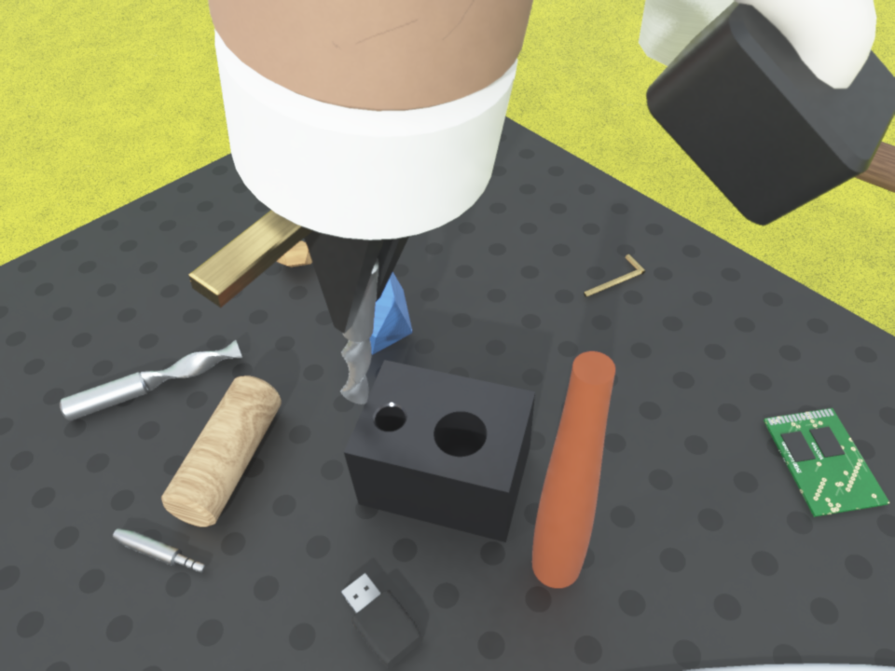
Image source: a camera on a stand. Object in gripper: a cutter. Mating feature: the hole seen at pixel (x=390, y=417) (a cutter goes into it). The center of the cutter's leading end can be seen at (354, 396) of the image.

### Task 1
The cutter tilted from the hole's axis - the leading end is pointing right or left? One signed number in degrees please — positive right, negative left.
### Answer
-8
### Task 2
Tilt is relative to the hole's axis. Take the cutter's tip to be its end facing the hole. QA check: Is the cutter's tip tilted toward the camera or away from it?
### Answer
The tip is tilted 7° away from the camera.
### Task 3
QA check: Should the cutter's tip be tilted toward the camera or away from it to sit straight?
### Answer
The tip should be tilted 7° toward the camera.
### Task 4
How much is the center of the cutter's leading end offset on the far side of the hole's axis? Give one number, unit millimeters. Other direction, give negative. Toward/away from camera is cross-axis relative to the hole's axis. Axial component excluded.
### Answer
12
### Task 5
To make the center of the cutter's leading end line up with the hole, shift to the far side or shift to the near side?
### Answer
near side
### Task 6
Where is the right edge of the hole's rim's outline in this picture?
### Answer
(405, 414)
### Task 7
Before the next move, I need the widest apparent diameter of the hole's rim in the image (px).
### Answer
31
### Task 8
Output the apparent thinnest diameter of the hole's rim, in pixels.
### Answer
25
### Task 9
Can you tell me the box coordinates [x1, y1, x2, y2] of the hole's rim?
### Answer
[374, 404, 405, 430]
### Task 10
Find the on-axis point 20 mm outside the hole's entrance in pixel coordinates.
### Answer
(384, 389)
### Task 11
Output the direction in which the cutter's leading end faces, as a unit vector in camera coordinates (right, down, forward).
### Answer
[-0.13, 0.57, 0.81]
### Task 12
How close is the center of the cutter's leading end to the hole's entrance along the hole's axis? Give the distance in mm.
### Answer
3 mm
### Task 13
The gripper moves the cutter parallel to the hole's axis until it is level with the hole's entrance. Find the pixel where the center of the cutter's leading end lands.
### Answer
(355, 400)
